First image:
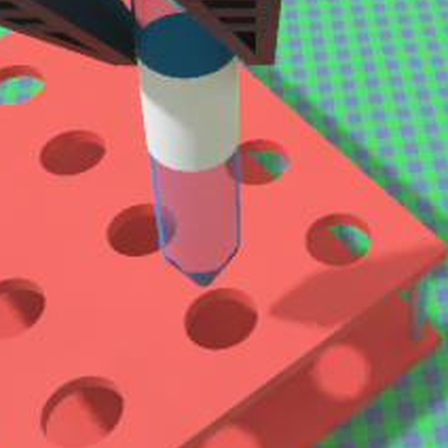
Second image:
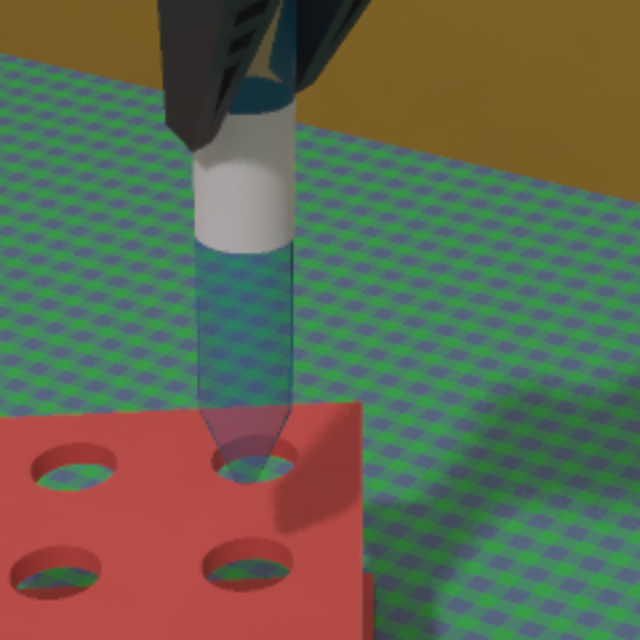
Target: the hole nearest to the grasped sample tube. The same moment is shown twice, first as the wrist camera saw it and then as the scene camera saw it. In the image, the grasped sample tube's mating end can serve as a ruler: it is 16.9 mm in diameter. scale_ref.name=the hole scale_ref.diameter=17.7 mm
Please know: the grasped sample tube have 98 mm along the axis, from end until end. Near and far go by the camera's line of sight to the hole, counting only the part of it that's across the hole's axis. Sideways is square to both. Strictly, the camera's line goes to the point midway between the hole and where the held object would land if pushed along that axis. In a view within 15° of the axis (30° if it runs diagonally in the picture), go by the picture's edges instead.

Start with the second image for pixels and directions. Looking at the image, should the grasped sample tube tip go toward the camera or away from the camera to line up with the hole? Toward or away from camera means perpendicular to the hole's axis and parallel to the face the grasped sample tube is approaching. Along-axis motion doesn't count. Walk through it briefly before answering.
The second image: tip at (245, 479), hole at (247, 564)
The first image: tip at (203, 279), hole at (221, 318)
Let g be the gap along the axis, d the offset away from the second image's camera, and s the offset to the right in the second image
s ≈ 1.3 mm
In the second image it looks 15.3 mm out along the axis: 0.82 g + 0.57 d = 15.3
In the first image it looks -2.0 mm across the axis (right is positive): 0.87 d + 0.5 s = -2.0
Solving: g = 20.8 mm, d = -3.0 mm
Final answer: Away
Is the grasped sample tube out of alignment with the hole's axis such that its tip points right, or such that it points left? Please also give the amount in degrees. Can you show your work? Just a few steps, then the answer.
Tip at (245, 479)
50 mm back along its center line: (244, 224)
If it were straight, that would be at (219, 232)
The difference has a component of 25.3 px right
At about 5.89 px/mm, that's 25.3 / 5.89 = 4.3 mm
Its rear end leans asin(4.3 / 50) = 5° that way, so its tip points left
Final answer: Left, 5 degrees
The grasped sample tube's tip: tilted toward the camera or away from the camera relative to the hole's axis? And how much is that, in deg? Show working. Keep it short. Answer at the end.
Tip at (245, 479)
50 mm back along its center line: (244, 224)
If it were straight, that would be at (219, 232)
The difference has a component of 6.2 px away from the camera
At about 2.76 px/mm, that's 6.2 / 2.76 = 2.2 mm
Its rear end leans asin(2.2 / 50) = 3° that way, so its tip points toward the camera
Final answer: Toward, 3 degrees
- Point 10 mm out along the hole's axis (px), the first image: (216, 294)
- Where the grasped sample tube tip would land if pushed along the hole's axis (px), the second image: (255, 572)
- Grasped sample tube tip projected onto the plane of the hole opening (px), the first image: (214, 329)
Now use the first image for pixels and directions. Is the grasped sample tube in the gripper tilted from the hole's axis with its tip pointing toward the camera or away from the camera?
Away
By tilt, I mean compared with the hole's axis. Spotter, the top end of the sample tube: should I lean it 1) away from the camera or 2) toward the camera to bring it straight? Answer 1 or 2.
1
